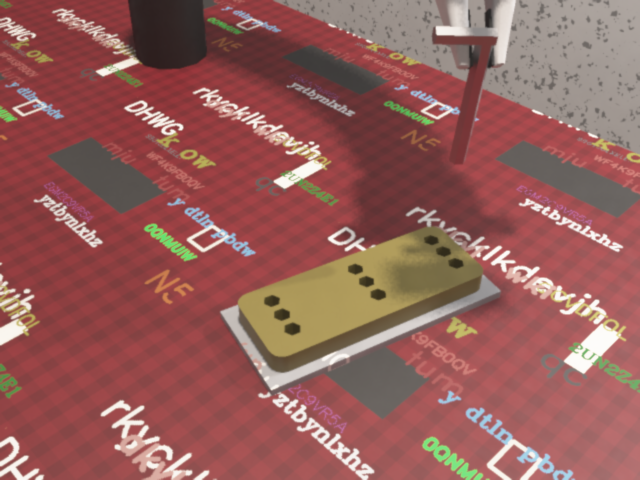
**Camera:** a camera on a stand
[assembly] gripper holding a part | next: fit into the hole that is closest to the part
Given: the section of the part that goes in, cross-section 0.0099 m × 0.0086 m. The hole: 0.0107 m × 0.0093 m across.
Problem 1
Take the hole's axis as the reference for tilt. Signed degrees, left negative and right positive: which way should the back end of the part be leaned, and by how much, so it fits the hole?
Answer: -4°
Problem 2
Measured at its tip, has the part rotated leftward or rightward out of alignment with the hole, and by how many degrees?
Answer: Leftward, 4°
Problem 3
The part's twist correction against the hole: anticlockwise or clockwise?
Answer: The twist correction is anticlockwise.
